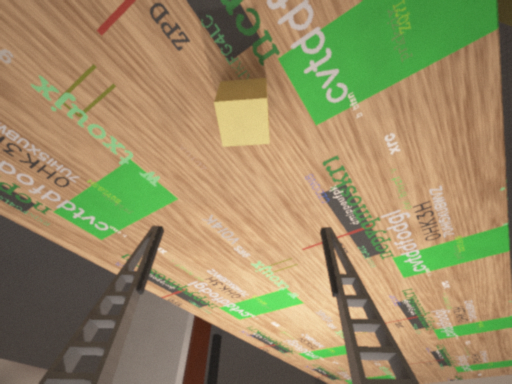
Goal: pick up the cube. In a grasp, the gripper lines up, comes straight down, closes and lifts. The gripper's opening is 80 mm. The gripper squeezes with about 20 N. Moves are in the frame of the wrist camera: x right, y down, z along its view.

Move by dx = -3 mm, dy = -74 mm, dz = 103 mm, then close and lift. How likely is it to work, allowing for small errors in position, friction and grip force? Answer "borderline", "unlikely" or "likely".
unlikely

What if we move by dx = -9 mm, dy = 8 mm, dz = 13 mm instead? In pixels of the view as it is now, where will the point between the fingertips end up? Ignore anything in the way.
[226, 239]

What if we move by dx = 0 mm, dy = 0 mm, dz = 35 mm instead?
[244, 221]
